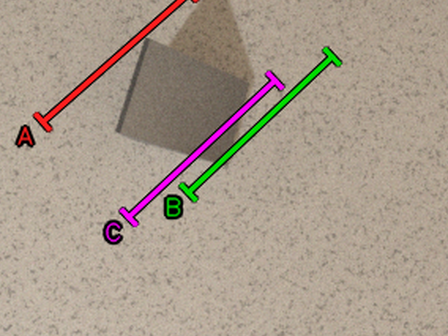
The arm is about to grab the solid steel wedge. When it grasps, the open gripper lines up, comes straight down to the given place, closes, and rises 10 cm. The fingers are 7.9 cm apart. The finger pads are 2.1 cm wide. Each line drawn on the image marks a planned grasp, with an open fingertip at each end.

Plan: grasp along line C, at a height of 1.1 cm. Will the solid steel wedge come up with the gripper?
No.
